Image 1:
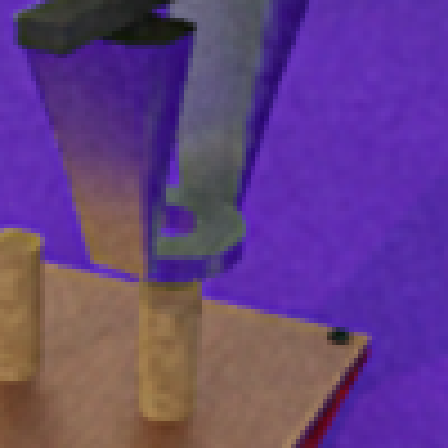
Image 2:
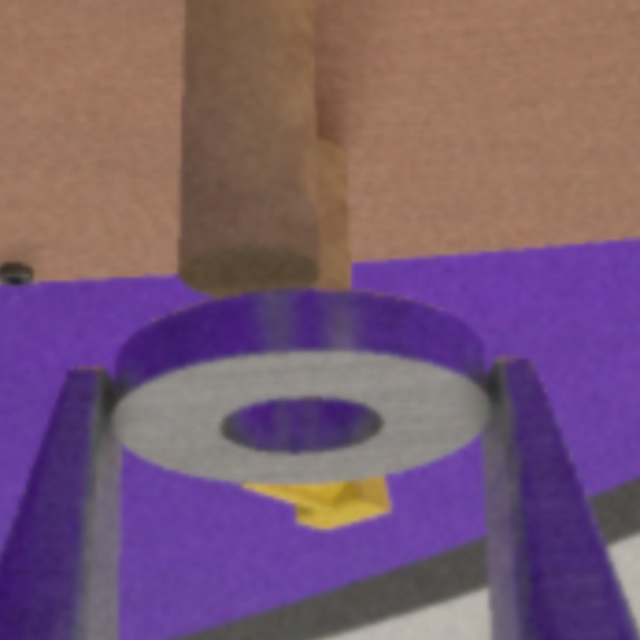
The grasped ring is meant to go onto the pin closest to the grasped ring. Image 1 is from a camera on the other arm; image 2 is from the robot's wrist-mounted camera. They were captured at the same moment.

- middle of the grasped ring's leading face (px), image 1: (163, 243)
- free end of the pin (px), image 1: (170, 276)
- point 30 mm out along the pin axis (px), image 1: (176, 137)
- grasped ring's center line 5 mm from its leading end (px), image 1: (165, 221)
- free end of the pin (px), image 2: (249, 274)
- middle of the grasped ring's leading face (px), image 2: (299, 368)
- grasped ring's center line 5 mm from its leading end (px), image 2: (301, 423)
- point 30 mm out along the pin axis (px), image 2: (249, 614)
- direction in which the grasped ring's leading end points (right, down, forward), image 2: [0.00, -0.81, 0.59]
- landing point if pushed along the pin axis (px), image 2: (297, 271)
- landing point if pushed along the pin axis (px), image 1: (161, 284)
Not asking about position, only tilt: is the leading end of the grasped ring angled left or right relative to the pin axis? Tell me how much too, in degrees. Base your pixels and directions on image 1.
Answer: left, 3°
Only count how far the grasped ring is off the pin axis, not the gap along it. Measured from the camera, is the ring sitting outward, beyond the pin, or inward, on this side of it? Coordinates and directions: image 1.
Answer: Inward
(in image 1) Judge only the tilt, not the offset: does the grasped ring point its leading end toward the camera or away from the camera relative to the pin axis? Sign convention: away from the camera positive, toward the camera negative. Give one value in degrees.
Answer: 3
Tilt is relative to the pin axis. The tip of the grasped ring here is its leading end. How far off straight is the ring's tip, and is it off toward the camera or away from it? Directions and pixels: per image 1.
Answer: 3°, away from the camera
